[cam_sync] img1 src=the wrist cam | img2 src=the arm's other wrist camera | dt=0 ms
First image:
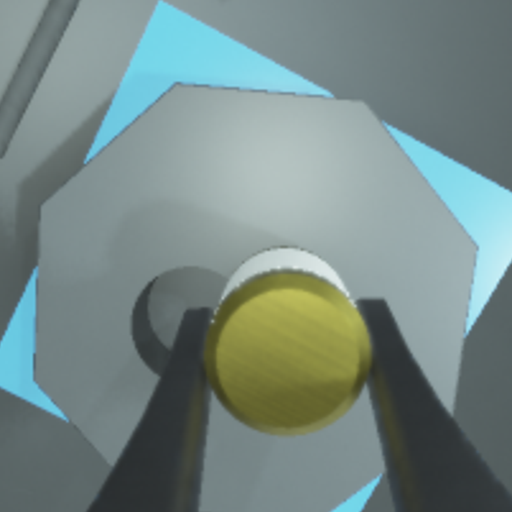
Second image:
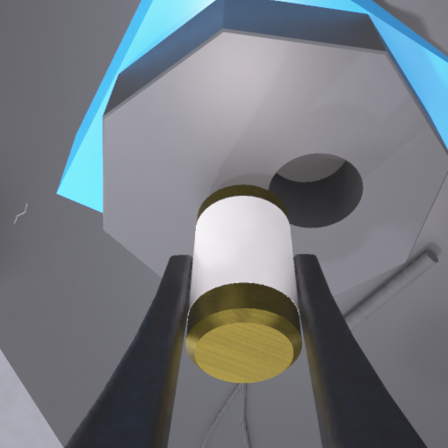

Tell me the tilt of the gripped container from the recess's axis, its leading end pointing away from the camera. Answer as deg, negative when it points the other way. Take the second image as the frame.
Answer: 0.0

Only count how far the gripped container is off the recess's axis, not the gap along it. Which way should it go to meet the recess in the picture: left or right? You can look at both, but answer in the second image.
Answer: Right

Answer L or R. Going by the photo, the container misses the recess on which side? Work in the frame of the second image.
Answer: L
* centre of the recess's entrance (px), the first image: (191, 327)
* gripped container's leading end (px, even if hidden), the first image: (284, 306)
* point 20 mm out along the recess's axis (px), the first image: (179, 348)
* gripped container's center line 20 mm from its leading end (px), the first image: (285, 325)
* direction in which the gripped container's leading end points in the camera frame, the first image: [0.04, -0.20, 0.98]
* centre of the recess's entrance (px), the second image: (315, 192)
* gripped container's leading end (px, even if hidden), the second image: (242, 216)
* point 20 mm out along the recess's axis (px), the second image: (323, 241)
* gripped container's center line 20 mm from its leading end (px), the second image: (243, 268)
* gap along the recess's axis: 5 mm
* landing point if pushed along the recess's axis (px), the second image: (242, 205)
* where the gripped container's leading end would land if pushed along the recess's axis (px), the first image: (284, 302)
